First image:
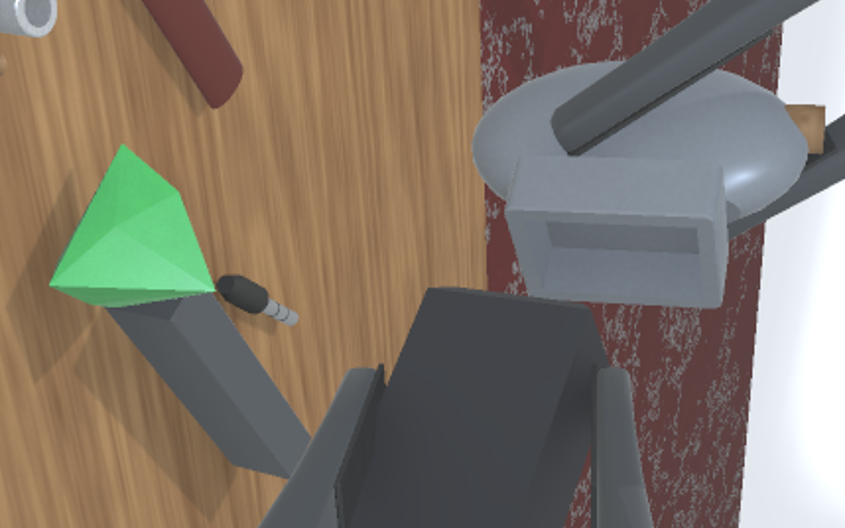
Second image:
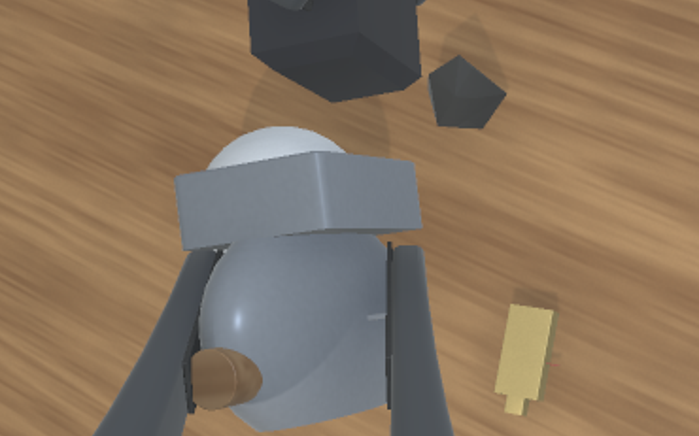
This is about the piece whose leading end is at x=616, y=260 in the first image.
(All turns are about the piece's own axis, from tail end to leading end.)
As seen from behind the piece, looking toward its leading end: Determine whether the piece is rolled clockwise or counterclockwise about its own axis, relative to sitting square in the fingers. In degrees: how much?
24° counterclockwise
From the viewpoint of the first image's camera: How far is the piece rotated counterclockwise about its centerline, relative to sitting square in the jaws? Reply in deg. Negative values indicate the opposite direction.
-24
